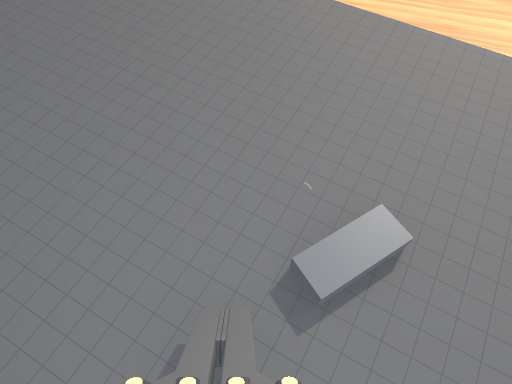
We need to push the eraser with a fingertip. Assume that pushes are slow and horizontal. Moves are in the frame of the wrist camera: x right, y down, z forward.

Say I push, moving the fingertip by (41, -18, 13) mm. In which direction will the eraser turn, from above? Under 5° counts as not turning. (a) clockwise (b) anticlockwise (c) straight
c

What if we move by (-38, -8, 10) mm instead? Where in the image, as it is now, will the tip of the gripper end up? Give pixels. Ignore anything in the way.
(146, 296)
